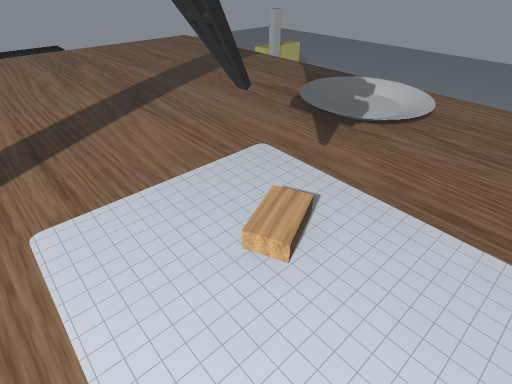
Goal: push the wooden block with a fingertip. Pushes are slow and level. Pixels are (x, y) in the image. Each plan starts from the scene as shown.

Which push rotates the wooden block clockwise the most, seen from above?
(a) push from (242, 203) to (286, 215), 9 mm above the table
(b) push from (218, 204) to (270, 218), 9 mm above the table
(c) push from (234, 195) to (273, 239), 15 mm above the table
(a)

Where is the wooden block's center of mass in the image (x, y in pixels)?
(279, 220)

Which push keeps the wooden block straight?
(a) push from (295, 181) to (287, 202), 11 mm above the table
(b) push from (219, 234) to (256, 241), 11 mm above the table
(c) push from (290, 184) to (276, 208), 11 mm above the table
(a)
